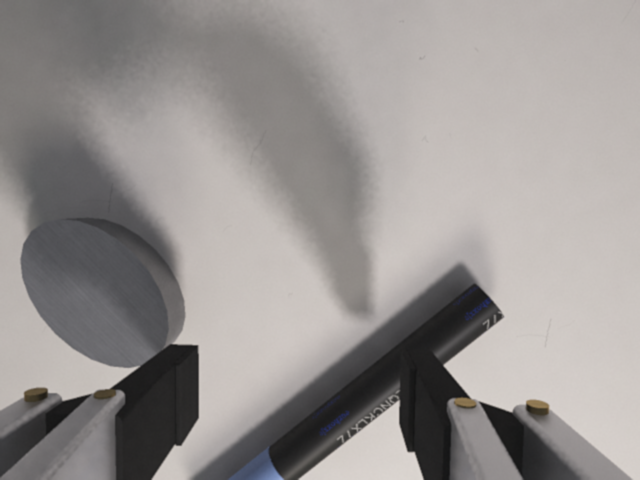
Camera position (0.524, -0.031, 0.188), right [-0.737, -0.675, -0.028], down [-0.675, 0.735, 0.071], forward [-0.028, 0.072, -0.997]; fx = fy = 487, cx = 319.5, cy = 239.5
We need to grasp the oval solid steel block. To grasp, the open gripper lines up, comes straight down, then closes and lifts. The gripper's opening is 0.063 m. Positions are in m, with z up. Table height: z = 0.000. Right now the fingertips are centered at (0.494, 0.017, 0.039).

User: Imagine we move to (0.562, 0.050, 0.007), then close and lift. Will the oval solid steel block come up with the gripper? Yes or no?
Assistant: Yes

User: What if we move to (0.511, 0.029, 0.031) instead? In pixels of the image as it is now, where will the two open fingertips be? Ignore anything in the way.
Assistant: (145, 363) and (335, 368)
